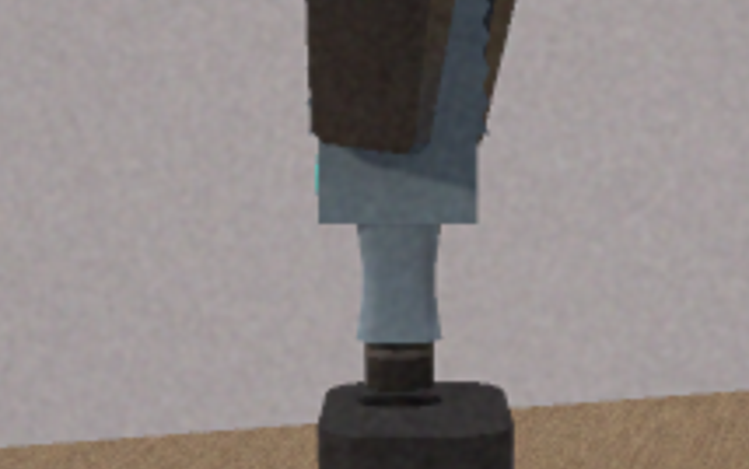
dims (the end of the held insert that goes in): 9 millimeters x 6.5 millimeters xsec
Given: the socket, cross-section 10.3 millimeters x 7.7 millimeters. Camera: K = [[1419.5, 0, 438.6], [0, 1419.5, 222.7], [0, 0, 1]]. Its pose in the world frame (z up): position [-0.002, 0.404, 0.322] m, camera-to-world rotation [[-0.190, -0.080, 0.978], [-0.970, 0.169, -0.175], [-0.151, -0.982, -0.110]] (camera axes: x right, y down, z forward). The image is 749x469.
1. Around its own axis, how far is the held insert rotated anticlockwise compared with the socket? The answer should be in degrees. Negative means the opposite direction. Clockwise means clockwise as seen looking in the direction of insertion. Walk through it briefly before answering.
Across its leading end, its midline runs from [366, 387] to [431, 387]
Matched to the socket, that would run from [366, 387] to [431, 387]
So it's rolled about 0°
Answer: 0
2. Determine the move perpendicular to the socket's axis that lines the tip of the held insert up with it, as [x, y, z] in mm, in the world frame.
[0.0, 0.0, 0.0]
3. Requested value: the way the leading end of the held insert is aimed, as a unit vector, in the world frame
[0.01, 0.15, -0.99]
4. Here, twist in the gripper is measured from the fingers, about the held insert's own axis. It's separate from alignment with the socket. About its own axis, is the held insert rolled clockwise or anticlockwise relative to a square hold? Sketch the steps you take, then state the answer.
Across its leading end, its midline runs from [366, 387] to [431, 387]
Square in the fingers, that would run from [369, 384] to [429, 389]
So it's rolled about 21° anticlockwise
Answer: anticlockwise
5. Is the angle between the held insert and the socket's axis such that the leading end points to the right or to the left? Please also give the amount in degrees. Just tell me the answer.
0 degrees
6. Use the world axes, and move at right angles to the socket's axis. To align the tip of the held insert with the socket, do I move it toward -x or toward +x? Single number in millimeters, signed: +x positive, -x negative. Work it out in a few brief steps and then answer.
Move to the right ≈ 0.0 mm, along [-0.16, -0.98, -0.15]
Move away from the viewer ≈ 0.0 mm, along [0.99, -0.16, -0.01]
x: 0.0 × -0.16 + 0.0 × 0.99 = 0.0 mm
Answer: 0.0
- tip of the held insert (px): [399, 387]
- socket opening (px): [399, 400]
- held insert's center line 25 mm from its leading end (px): [398, 196]
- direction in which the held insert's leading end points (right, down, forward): [0.00, 1.00, 0.10]
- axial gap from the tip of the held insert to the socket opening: 1.8 mm
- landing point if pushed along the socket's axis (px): [399, 400]
